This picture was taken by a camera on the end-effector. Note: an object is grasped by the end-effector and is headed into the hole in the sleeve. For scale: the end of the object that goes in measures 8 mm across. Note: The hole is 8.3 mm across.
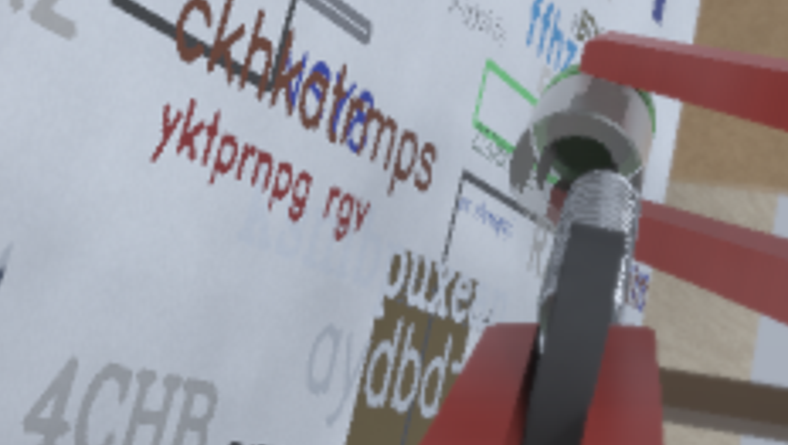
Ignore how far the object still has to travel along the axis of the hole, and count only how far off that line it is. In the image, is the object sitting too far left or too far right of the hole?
Right
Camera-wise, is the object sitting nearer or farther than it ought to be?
farther
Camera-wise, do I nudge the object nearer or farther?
nearer
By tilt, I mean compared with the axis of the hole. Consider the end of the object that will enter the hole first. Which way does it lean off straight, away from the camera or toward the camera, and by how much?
Toward the camera, 10°
